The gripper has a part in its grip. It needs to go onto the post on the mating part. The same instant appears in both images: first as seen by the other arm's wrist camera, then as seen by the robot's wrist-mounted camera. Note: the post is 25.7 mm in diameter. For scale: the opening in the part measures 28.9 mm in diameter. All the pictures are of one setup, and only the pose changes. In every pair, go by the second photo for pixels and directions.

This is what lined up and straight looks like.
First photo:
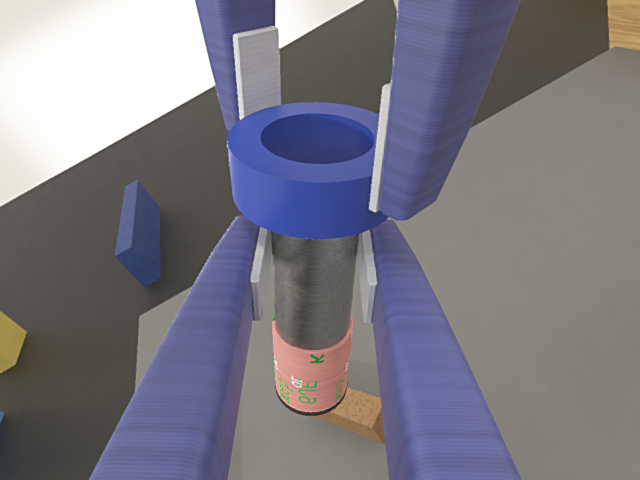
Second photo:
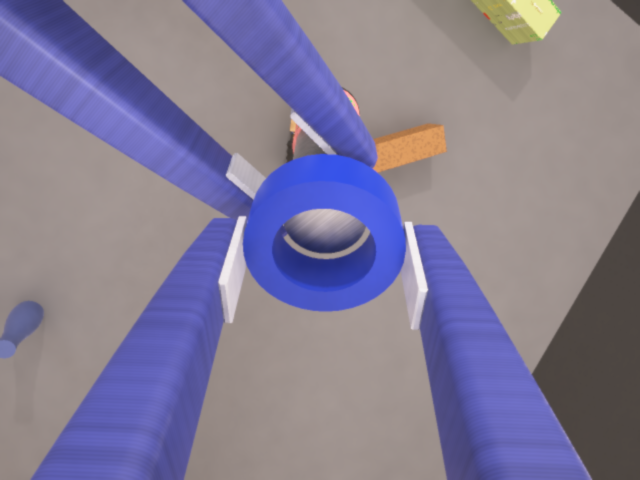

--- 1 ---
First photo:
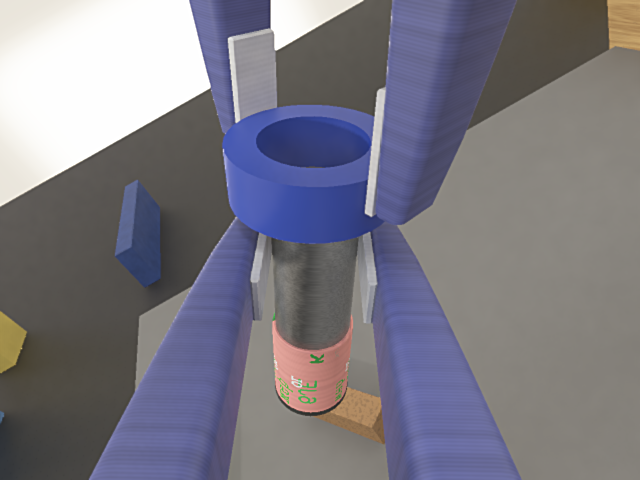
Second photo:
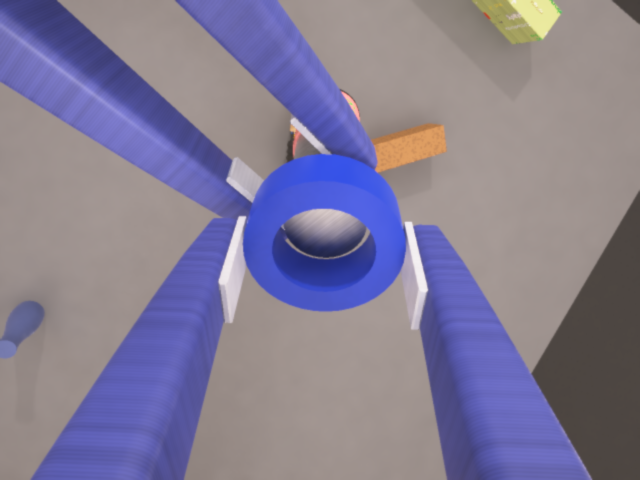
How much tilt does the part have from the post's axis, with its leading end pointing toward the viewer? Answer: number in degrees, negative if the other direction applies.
0

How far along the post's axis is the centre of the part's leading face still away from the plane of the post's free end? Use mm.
0.2 mm

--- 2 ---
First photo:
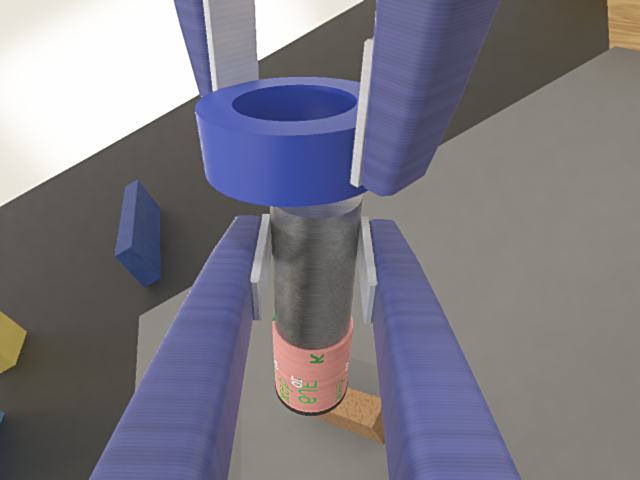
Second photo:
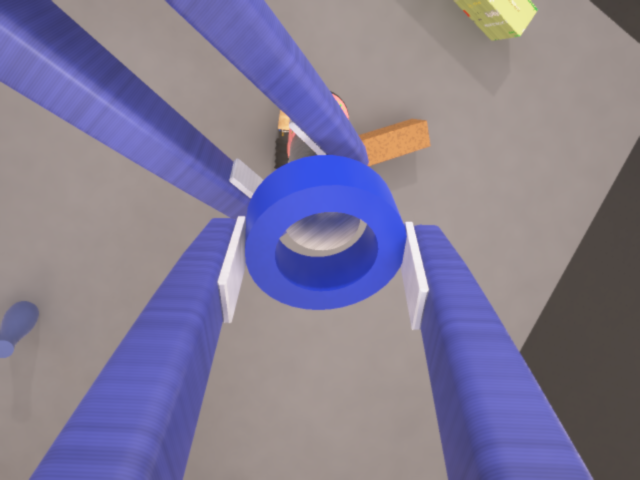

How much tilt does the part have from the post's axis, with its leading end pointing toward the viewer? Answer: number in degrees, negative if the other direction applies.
2

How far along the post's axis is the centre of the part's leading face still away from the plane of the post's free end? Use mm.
11.4 mm
